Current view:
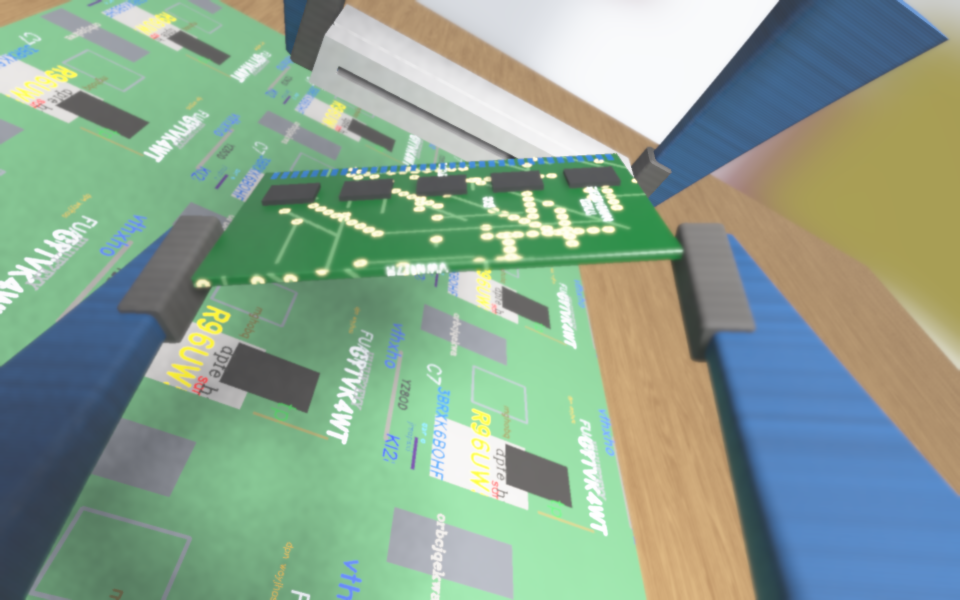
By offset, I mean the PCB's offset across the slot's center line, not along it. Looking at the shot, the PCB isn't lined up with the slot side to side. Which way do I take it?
Right

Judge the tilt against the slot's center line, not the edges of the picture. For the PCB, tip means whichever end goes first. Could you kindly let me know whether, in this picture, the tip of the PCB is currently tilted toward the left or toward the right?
The tip is tilted toward the left.

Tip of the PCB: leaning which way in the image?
Left

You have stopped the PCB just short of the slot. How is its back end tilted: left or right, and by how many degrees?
Right, 3.7°

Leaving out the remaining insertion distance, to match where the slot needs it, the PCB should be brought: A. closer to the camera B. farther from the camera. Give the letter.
B

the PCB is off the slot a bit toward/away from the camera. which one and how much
toward, 3.5 mm

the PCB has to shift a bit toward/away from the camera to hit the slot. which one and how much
away, 3.5 mm

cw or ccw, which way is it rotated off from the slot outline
ccw

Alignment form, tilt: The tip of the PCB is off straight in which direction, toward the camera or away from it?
The tip is off straight by 9.4° away from the camera.

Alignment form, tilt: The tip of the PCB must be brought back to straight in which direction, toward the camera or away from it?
The tip must be brought back 9.4° toward the camera.

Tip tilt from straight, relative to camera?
9.4° away from the camera.
